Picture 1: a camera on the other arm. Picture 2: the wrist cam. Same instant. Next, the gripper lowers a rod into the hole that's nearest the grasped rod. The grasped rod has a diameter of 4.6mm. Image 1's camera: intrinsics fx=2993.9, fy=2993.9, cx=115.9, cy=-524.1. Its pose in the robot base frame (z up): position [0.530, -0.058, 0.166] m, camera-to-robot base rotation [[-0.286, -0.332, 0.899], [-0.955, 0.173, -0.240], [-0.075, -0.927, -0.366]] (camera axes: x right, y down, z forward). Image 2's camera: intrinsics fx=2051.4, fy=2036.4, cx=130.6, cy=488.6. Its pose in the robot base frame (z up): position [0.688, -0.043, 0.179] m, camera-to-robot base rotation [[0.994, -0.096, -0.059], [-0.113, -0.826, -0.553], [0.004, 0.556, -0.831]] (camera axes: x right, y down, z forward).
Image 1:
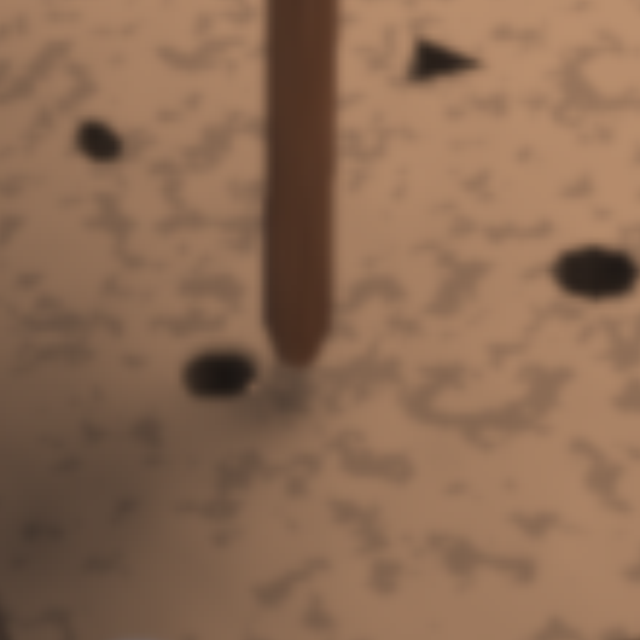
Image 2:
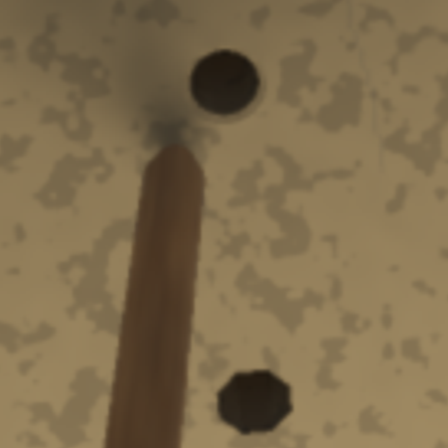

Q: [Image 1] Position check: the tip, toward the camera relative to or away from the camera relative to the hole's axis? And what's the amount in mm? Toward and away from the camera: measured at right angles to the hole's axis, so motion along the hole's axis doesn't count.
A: toward, 2.7 mm

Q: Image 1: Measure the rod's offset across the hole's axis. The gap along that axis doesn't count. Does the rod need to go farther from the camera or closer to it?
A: Farther from the camera, by 2.7 mm.

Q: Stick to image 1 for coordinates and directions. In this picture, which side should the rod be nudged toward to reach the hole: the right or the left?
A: It should be nudged toward the left.

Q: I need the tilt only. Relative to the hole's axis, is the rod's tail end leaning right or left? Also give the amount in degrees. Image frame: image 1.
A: right, 4°

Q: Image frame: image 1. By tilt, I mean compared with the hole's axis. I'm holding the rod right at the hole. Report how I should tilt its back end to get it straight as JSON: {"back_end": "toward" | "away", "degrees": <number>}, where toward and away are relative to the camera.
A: {"back_end": "away", "degrees": 4}
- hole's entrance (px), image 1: (217, 369)
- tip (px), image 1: (297, 352)
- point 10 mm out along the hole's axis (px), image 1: (208, 245)
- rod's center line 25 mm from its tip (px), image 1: (301, 41)
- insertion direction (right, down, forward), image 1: [0.08, 0.93, 0.37]
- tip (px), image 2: (175, 162)
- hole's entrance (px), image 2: (224, 85)
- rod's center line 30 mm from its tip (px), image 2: (149, 385)
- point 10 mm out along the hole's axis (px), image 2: (230, 141)
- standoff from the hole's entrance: 3.1 mm
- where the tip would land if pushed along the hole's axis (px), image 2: (174, 145)
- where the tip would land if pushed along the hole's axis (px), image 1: (299, 390)

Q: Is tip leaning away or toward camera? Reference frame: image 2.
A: toward

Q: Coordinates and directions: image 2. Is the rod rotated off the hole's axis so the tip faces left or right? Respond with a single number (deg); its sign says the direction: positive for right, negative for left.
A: 5
